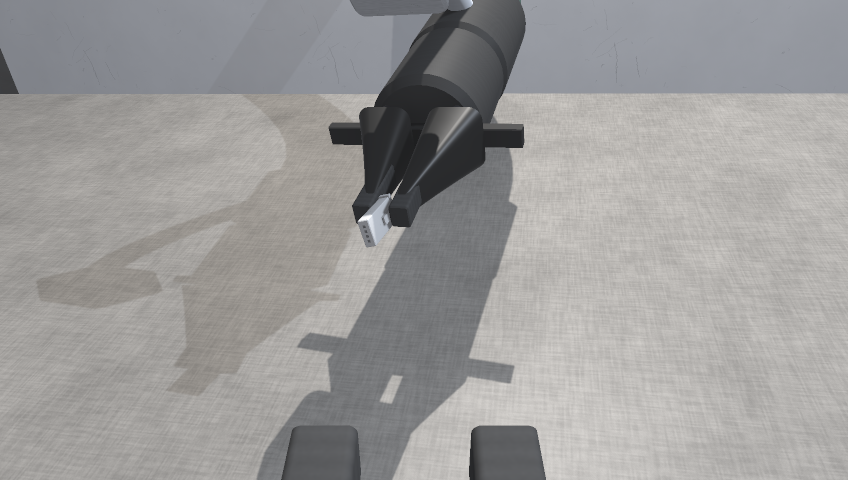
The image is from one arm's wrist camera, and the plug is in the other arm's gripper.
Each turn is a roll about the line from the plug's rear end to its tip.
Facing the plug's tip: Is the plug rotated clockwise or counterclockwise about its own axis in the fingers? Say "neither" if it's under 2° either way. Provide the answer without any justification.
counterclockwise

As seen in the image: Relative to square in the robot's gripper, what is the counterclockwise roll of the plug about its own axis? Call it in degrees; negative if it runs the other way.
+13

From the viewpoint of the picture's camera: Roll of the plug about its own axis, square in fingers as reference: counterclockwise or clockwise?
counterclockwise

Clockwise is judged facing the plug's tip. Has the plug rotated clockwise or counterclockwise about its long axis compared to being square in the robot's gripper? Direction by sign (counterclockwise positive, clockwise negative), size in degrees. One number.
+13
